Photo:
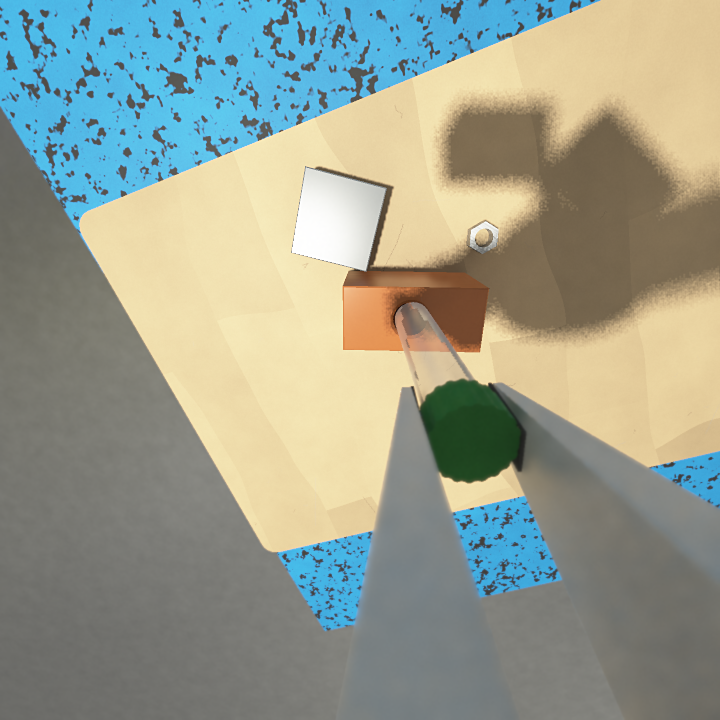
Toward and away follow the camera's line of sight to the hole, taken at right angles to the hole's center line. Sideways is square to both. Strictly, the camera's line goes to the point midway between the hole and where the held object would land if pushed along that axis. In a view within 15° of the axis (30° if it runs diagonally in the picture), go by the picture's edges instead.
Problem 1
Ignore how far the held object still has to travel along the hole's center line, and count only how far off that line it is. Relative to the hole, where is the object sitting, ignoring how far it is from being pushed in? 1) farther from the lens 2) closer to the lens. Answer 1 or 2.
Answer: 2
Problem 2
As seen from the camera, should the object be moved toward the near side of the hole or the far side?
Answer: far
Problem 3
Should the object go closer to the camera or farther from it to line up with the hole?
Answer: Farther
